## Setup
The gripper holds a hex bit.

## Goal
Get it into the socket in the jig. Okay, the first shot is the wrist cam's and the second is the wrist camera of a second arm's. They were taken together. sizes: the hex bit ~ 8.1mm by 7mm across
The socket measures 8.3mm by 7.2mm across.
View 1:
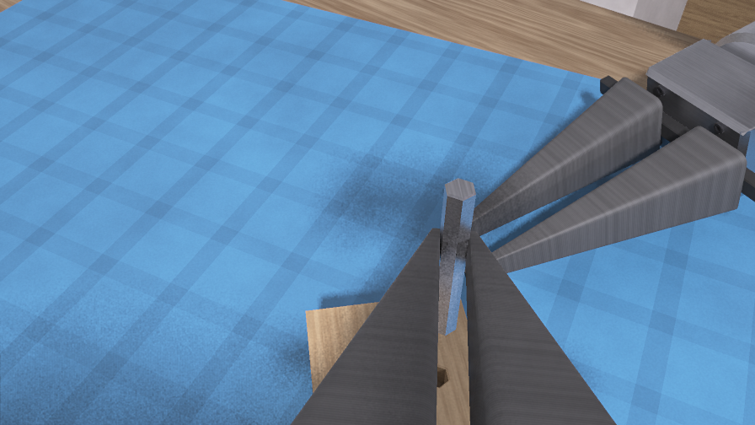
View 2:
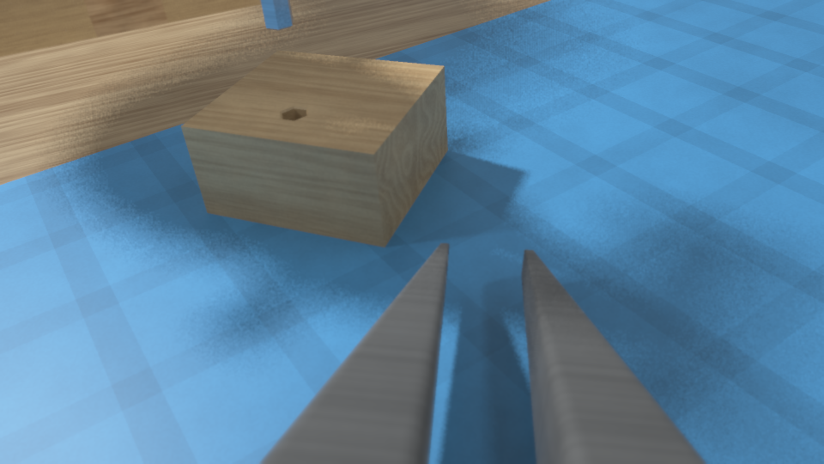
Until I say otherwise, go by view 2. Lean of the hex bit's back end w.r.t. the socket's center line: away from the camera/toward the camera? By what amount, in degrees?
0°
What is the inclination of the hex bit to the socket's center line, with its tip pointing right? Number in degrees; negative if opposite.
0
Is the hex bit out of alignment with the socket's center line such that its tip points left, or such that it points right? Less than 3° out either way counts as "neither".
neither
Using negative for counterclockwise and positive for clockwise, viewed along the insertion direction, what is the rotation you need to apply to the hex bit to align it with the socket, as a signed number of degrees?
-5°
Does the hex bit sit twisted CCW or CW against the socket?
It sits twisted 5° CW.
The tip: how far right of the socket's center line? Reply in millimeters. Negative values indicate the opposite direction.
0.7
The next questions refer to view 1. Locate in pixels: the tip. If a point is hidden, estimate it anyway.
(443, 325)
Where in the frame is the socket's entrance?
(436, 375)
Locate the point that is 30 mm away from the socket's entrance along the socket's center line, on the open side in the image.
(443, 322)
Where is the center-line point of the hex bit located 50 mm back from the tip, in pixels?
(457, 209)
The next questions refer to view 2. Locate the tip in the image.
(280, 25)
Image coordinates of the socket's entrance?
(294, 113)
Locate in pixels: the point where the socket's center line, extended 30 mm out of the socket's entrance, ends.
(274, 12)
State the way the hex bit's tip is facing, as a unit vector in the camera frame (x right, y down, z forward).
[0.07, 0.80, 0.60]
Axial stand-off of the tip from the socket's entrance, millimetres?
26.7 mm
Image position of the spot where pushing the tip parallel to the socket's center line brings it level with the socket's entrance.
(296, 114)
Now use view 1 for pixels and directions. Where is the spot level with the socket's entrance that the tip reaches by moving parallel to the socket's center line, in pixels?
(437, 372)
